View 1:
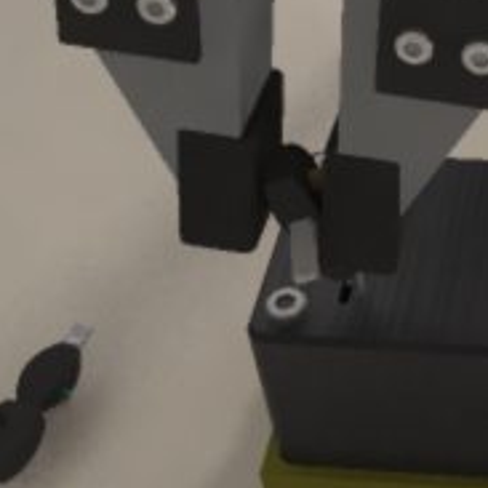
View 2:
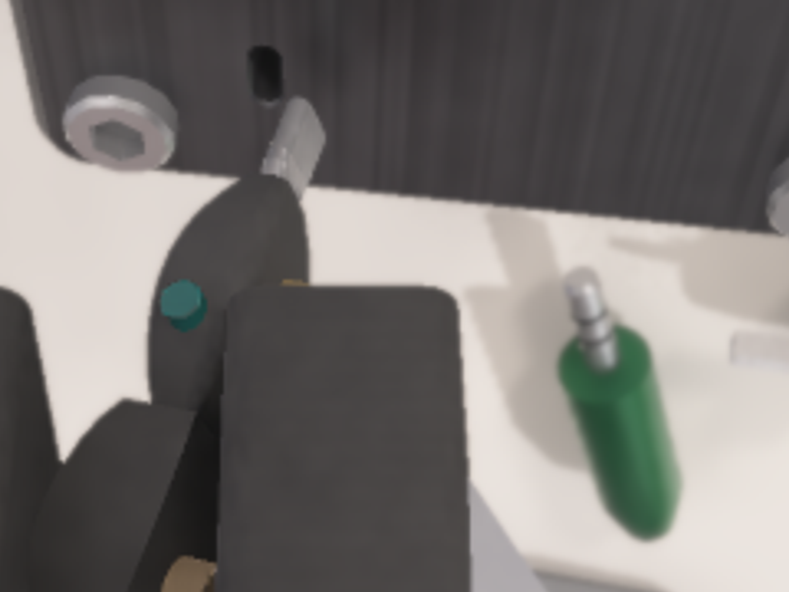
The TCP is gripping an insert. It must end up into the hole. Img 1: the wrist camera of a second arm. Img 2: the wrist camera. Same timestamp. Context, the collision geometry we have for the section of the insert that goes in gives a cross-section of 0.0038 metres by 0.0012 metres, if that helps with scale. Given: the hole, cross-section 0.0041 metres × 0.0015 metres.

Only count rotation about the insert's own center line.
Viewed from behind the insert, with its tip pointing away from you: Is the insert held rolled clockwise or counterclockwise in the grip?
counterclockwise

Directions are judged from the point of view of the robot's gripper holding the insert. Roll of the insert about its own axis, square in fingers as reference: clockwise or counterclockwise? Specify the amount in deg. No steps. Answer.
counterclockwise, 17°

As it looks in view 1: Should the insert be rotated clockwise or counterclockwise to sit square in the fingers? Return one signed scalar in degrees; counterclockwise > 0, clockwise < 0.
-17
